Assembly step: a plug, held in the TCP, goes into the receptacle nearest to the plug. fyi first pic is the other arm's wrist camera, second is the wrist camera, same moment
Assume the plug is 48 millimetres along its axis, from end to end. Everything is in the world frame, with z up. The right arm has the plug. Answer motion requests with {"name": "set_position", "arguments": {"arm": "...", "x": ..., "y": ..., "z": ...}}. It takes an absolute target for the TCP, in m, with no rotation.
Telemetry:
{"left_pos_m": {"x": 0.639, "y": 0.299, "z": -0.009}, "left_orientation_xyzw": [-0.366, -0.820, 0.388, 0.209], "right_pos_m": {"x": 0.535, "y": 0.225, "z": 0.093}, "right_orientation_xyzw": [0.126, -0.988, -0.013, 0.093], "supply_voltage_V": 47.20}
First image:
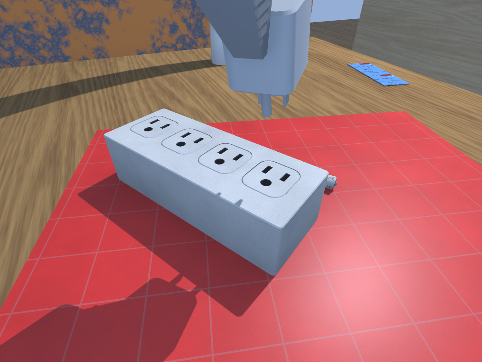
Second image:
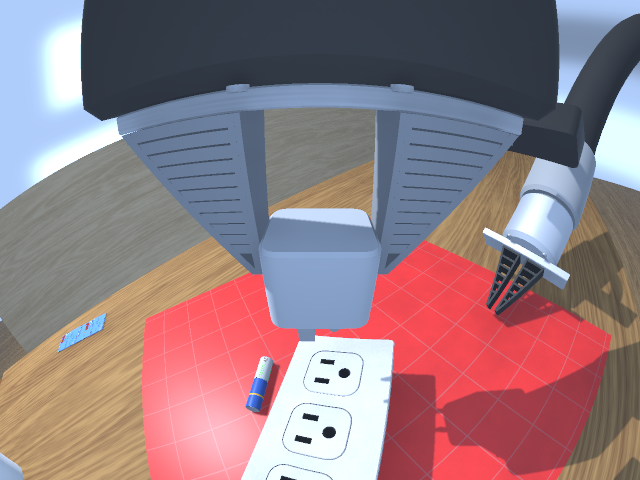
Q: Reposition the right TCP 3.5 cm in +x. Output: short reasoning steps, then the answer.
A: Now at {"x": 0.535, "y": 0.225, "z": 0.093}
Move by {"x": 0.035, "y": 0.000, "z": 0.000}
x: 0.535 + 0.035 = 0.570
y: 0.225 + 0.000 = 0.225
z: 0.093 + 0.000 = 0.093
So: {"name": "set_position", "arguments": {"arm": "right", "x": 0.570, "y": 0.225, "z": 0.093}}
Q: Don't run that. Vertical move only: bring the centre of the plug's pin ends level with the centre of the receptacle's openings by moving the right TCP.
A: {"name": "set_position", "arguments": {"arm": "right", "x": 0.535, "y": 0.225, "z": 0.050}}
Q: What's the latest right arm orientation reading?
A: [0.126, -0.988, -0.013, 0.093]
